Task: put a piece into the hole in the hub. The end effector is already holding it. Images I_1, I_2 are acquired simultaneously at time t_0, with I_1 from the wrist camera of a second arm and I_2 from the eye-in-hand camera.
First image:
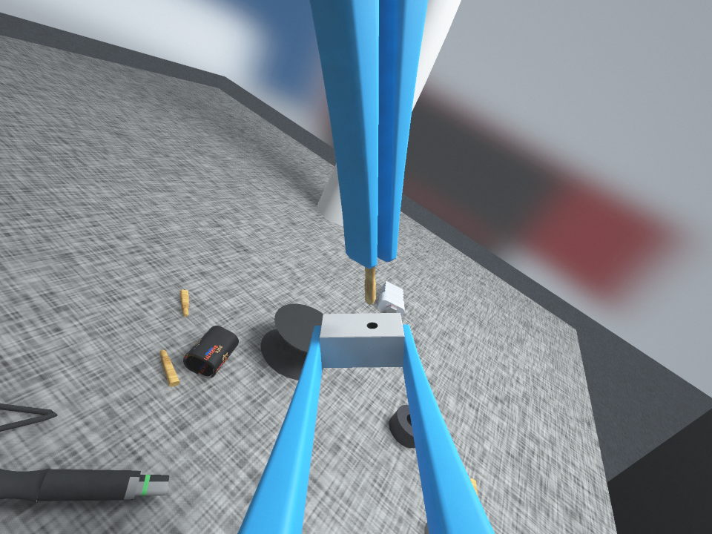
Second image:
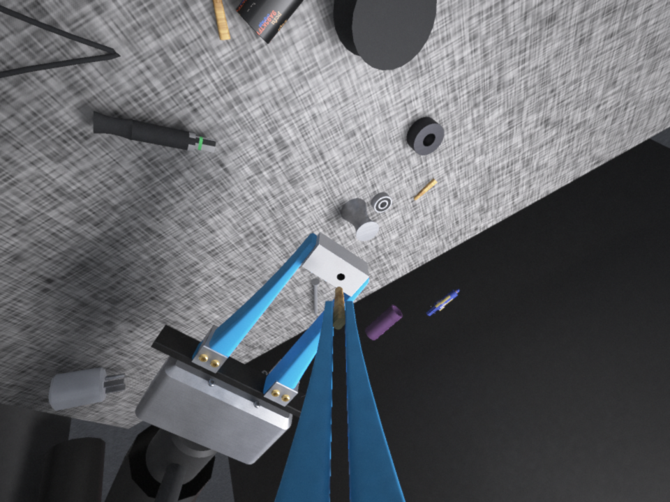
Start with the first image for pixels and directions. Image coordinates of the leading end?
(370, 303)
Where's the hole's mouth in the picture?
(372, 325)
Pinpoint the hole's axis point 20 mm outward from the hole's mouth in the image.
(372, 283)
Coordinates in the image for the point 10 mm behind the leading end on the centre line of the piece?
(370, 281)
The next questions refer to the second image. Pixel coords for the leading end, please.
(339, 288)
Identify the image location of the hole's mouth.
(340, 276)
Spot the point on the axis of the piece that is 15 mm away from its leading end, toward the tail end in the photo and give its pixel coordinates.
(339, 305)
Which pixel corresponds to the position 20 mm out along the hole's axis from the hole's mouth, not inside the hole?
(341, 297)
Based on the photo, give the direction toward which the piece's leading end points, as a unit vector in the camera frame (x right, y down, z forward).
[0.01, -0.46, 0.89]
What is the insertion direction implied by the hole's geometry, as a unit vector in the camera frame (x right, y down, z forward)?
[0.01, -0.46, 0.89]
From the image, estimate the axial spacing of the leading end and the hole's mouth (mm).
11.5
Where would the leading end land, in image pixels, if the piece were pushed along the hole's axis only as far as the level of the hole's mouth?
(339, 276)
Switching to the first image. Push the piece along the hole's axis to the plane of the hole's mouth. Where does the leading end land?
(370, 326)
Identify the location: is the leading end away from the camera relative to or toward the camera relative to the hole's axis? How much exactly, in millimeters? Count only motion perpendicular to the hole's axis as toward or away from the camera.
0.6 mm toward
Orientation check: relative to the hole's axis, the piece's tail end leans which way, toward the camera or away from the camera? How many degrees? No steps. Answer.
0°
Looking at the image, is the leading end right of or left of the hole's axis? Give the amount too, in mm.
0.8 mm left
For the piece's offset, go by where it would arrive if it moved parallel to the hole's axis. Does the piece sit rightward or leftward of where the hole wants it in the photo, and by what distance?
Leftward, 0.8 mm
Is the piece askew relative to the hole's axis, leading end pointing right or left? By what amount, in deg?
0°
